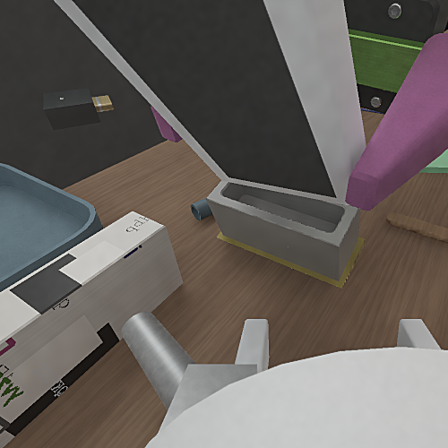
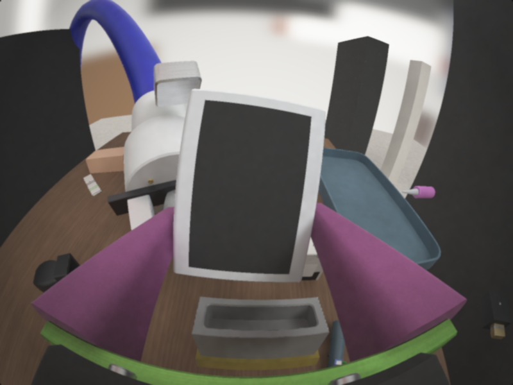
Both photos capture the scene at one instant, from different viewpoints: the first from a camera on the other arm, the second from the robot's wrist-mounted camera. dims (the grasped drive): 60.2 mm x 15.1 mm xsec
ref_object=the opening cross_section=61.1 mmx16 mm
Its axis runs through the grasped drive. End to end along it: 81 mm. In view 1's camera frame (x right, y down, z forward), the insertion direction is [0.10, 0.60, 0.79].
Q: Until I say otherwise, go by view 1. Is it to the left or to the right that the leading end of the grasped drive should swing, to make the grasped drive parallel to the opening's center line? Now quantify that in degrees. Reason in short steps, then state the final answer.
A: Leading end at [289, 176]
50 mm back along its center line: [229, 70]
If it were straight, that would be at [268, 38]
The difference has a component of 43.8 px to the left
At about 3.9 px/mm, that's 43.8 / 3.9 = 11.2 mm
Its back end leans asin(11.2 / 50) = 13° that way, so its leading end points to the right
=> Left, 13°

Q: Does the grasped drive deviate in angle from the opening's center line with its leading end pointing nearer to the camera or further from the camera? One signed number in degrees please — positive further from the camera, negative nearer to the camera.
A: +10

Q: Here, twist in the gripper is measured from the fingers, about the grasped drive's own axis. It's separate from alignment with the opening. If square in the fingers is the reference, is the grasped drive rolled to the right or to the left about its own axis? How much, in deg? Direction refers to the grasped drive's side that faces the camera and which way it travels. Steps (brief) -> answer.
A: Across its leading end, its midline runs from [283, 191] to [295, 162]
Square in the fingers, that would run from [282, 191] to [297, 162]
So it's rolled about 6° to the right
=> Right, 6°

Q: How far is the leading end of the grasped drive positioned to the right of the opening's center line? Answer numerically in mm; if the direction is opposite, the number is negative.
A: +5.8

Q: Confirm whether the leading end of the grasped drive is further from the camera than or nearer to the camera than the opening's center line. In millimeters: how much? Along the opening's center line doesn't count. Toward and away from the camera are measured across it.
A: Nearer, 13.6 mm

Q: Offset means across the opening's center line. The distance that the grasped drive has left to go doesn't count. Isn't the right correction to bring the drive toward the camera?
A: No

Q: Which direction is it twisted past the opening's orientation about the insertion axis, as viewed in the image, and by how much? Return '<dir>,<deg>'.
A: counterclockwise,4

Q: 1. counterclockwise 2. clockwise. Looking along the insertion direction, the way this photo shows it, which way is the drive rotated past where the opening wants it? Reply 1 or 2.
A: 1

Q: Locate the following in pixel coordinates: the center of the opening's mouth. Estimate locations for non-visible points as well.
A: [280, 200]

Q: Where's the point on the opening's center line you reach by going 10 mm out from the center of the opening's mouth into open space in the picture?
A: [277, 185]

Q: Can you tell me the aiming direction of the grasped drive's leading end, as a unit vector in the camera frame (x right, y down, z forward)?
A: [0.29, 0.40, 0.87]

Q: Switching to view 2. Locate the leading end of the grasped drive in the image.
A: [238, 273]

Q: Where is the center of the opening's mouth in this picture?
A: [261, 317]

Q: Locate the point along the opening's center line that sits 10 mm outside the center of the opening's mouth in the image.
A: [262, 307]

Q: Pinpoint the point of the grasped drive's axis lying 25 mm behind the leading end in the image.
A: [243, 224]

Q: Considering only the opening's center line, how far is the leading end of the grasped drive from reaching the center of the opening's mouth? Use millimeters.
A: 26.9 mm

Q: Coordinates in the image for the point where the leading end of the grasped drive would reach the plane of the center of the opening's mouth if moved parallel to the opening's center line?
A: [238, 306]

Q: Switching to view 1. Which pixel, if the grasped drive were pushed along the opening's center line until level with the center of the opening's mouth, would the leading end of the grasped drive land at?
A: [296, 220]
